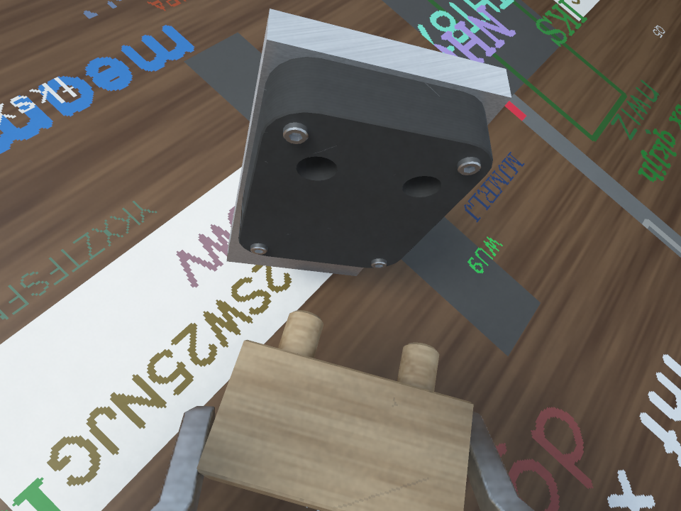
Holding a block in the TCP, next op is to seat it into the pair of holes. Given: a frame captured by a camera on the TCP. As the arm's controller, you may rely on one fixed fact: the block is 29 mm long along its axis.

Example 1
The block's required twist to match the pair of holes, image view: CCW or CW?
CW
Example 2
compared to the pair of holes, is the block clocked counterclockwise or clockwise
counterclockwise
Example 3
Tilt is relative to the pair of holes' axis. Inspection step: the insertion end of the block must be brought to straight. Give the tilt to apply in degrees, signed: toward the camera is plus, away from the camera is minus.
7°
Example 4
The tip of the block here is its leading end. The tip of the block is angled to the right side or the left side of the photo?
It is angled to the right side.
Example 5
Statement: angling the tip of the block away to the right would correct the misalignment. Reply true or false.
false
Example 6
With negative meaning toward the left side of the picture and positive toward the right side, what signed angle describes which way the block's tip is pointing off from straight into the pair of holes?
+13°
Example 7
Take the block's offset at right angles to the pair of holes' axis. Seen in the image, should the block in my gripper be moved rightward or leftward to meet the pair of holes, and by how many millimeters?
Rightward, 2.0 mm
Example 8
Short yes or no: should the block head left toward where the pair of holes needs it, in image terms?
No
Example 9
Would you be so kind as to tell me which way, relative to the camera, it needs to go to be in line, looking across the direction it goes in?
Toward the camera
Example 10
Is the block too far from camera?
Yes
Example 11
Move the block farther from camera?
No
